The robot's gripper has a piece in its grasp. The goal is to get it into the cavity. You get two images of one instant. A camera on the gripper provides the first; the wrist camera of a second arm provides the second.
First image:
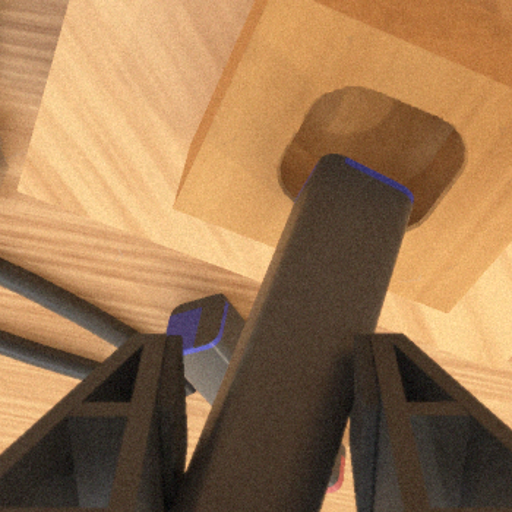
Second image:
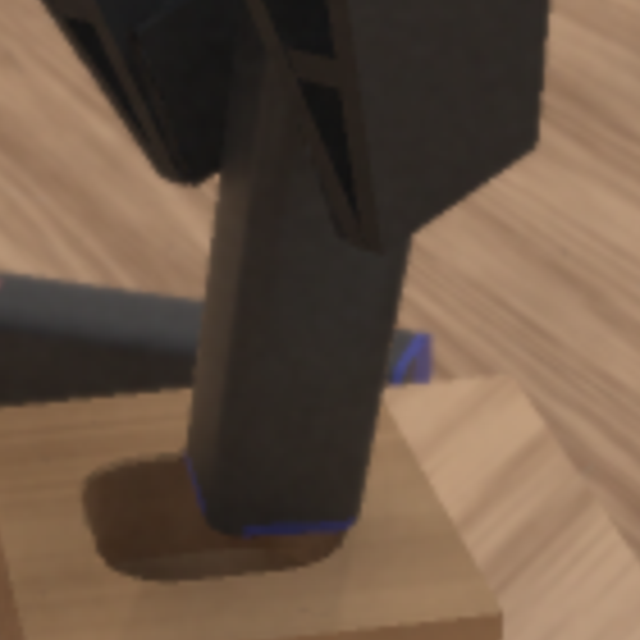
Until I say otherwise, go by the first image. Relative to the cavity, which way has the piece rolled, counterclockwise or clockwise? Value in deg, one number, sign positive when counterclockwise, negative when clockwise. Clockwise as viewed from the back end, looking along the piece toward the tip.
0.9

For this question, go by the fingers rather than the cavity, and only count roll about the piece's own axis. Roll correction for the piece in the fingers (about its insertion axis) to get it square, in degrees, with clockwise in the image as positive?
-20.9°

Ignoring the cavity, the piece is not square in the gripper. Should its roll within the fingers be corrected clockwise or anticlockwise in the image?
Anticlockwise

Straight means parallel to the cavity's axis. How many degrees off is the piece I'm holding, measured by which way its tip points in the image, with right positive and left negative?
9.2°

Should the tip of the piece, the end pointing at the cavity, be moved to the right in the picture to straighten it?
No

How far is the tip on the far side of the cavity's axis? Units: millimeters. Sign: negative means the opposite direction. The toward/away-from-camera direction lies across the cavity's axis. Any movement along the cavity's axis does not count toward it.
5.3

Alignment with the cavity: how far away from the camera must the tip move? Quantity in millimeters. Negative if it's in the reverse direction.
-5.3

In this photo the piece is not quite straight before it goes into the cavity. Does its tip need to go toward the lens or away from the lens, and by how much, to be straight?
Away from the lens, 1.6°

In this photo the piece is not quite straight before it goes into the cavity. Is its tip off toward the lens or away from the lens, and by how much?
Toward the lens, 1.6°
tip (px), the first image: (353, 202)
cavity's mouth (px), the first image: (370, 166)
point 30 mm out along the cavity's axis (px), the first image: (352, 336)
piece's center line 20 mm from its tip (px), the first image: (314, 309)
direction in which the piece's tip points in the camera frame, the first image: [0.30, -0.76, 0.58]
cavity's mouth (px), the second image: (209, 510)
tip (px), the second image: (270, 487)
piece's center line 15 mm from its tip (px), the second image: (292, 345)
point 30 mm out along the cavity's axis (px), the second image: (208, 192)
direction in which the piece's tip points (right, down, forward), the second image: [-0.07, 0.73, 0.68]
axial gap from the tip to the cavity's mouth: 1.5 mm
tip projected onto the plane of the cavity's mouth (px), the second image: (270, 502)
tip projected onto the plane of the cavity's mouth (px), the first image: (353, 194)
